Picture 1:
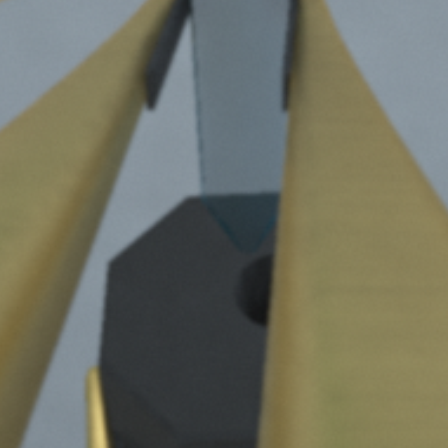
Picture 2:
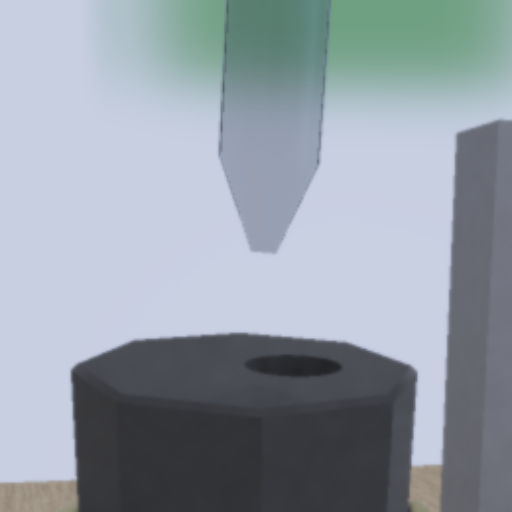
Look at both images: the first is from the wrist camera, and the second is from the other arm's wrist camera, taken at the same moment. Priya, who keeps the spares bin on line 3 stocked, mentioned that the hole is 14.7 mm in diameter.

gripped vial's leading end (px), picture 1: (248, 245)
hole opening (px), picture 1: (276, 289)
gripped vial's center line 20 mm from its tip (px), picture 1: (245, 157)
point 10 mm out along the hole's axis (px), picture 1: (275, 257)
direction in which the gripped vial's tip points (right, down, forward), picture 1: [-0.01, 0.82, 0.58]
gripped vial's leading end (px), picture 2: (263, 252)
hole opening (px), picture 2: (293, 365)
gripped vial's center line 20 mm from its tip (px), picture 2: (272, 104)
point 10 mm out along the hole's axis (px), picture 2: (295, 298)
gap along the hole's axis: 16.4 mm
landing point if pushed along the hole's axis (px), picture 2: (261, 364)
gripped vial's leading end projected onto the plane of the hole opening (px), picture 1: (251, 299)
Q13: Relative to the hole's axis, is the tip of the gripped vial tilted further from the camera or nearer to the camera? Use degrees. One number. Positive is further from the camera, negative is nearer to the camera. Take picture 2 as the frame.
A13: -6
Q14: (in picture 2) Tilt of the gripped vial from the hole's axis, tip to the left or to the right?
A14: left
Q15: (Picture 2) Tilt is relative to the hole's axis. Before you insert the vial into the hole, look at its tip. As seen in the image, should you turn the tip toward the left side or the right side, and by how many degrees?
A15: The right side, 3 degrees
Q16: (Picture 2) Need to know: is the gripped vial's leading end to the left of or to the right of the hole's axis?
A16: left
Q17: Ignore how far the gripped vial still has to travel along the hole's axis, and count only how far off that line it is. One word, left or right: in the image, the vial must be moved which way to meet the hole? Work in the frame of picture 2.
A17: right
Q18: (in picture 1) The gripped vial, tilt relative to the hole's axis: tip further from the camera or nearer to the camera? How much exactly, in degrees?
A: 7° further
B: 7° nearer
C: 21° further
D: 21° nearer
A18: B
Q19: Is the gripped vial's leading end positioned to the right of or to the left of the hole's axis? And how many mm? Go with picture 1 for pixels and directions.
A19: 4.4 mm left
